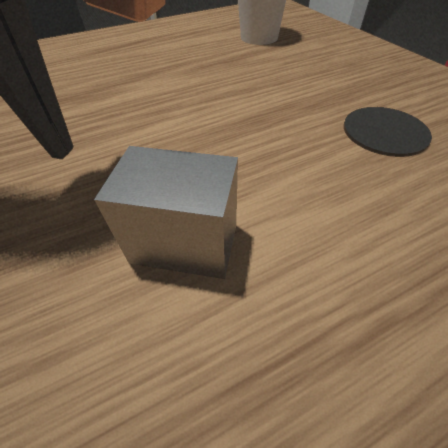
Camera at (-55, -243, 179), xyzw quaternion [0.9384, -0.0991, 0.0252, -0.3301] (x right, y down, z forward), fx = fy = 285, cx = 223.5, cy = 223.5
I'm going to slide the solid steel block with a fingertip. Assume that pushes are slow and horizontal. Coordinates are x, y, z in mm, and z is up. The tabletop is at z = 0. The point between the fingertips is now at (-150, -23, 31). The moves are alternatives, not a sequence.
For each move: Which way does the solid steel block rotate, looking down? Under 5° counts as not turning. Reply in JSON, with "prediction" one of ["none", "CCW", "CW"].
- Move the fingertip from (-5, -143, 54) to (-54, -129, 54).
{"prediction": "CW"}
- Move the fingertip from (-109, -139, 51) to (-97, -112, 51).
{"prediction": "CW"}
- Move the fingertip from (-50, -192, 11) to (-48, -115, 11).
{"prediction": "CCW"}
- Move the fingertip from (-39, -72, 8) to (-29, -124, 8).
{"prediction": "CW"}
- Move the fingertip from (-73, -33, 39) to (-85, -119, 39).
{"prediction": "CCW"}
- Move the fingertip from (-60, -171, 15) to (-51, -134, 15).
{"prediction": "CCW"}
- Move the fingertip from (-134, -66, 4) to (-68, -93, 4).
{"prediction": "CW"}
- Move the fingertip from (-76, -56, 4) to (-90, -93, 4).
{"prediction": "CCW"}
